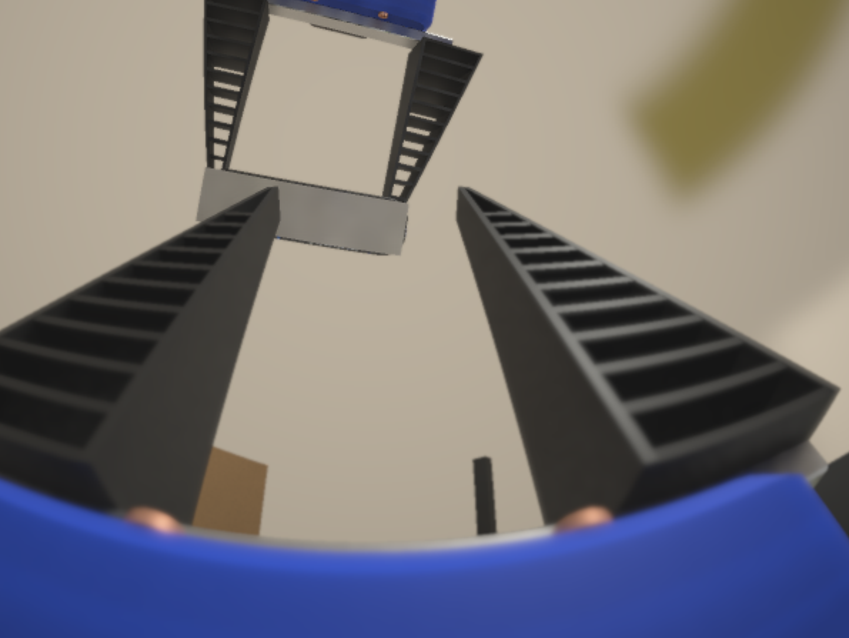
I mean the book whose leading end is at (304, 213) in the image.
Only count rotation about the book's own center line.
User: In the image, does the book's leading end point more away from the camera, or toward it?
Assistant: Toward

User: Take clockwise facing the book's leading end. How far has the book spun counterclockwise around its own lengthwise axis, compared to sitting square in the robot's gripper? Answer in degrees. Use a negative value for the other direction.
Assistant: 2
